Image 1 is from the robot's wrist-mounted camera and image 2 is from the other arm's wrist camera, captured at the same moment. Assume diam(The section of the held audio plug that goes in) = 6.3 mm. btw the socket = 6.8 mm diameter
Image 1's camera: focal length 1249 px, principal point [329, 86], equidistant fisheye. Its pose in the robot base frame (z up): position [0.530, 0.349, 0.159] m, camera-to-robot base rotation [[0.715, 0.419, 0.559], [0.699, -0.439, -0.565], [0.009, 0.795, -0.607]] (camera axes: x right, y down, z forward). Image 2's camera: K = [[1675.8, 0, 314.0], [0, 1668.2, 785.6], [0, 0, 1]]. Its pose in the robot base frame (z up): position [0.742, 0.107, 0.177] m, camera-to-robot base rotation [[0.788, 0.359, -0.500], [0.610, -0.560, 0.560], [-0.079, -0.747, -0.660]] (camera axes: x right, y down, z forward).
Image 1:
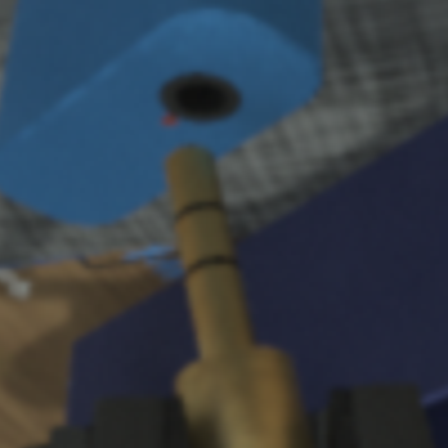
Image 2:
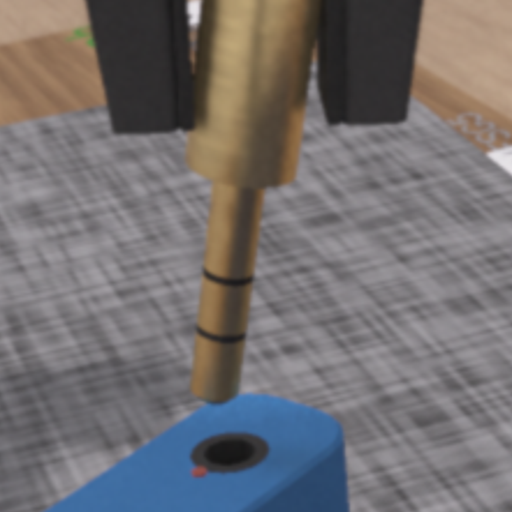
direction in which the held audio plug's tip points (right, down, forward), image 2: [-0.15, 0.75, 0.64]
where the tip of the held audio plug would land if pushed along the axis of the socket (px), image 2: [221, 454]
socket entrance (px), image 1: [200, 98]
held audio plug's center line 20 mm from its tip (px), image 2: [231, 247]
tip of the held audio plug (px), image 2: [213, 396]
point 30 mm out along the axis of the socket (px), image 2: [201, 234]
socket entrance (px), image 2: [229, 452]
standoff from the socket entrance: 8.5 mm
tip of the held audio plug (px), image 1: [187, 155]
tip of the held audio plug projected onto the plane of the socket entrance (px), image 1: [191, 99]
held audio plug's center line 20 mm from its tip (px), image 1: [217, 296]
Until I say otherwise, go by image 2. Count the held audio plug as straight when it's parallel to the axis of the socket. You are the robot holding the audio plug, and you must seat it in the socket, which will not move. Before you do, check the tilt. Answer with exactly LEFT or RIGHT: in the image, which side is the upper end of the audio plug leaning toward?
RIGHT
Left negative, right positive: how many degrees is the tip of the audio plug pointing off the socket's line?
-13°
